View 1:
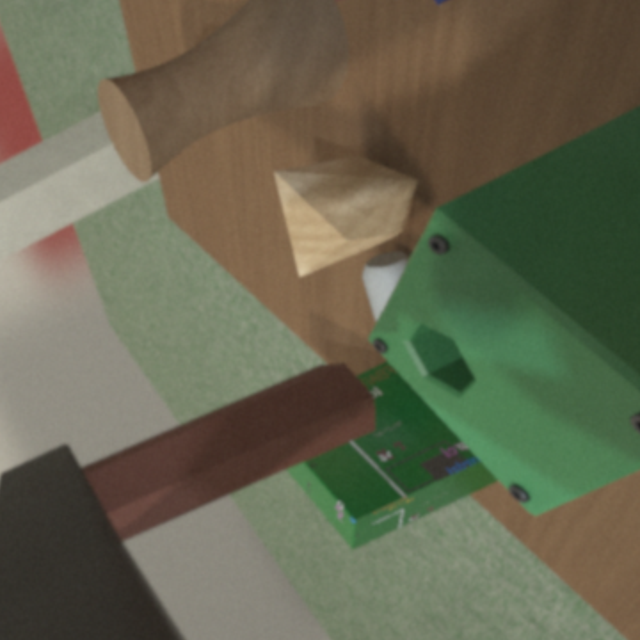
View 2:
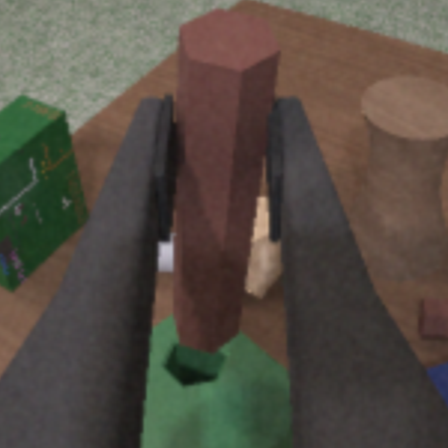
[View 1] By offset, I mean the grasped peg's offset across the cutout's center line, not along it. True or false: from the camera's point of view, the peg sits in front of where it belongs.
True
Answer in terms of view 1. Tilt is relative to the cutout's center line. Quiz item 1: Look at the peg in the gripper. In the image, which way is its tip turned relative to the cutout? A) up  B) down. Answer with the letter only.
B
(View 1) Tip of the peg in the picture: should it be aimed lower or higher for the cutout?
higher
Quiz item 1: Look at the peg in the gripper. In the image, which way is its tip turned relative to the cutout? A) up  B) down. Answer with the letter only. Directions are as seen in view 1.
B
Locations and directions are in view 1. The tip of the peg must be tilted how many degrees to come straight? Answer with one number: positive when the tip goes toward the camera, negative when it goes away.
+8°
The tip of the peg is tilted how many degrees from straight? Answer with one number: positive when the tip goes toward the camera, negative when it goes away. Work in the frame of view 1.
-8°
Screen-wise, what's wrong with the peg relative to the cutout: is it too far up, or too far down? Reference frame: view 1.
It's too far up on the screen.
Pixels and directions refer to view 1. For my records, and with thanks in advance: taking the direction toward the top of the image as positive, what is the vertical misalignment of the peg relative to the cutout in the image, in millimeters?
+1.5 mm
